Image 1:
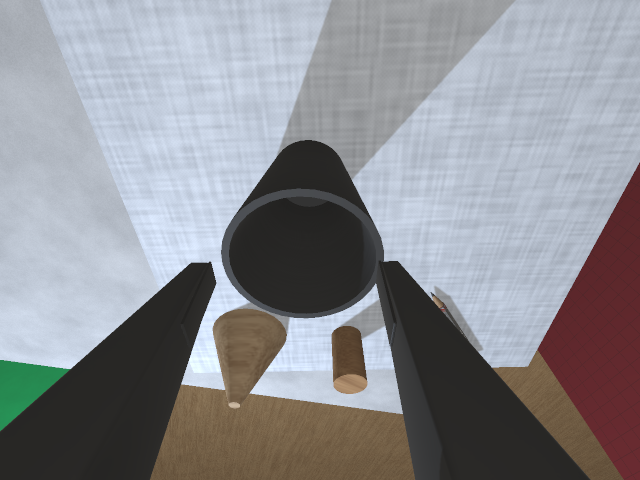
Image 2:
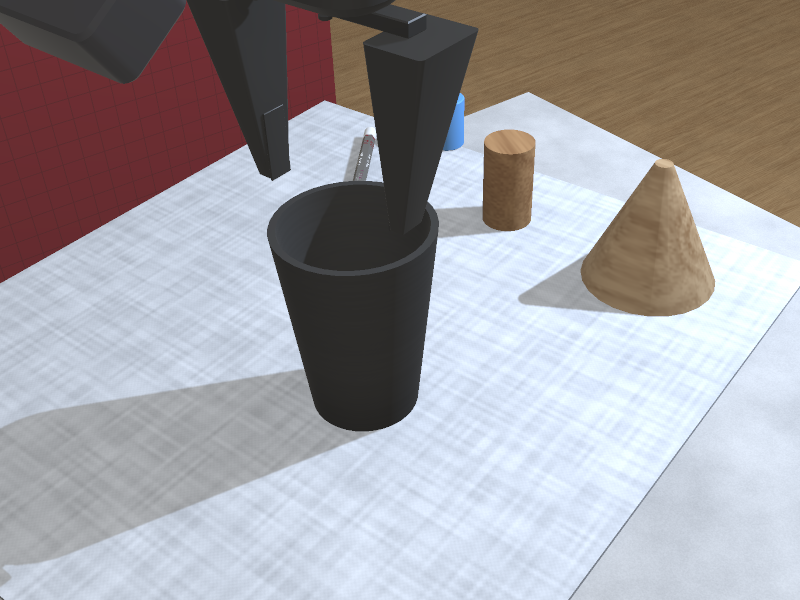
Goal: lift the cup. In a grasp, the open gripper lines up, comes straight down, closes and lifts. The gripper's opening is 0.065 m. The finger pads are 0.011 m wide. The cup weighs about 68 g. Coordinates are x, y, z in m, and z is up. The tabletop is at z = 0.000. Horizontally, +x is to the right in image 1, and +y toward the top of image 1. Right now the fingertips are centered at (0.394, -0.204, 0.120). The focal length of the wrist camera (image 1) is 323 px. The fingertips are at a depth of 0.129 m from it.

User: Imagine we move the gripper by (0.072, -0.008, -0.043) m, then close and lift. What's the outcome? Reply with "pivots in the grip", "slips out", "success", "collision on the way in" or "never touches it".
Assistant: collision on the way in

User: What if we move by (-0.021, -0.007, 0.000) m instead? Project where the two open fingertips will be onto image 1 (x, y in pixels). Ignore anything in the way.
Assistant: (166, 284) and (324, 283)

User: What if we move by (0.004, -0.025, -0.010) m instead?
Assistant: (239, 299) and (377, 298)
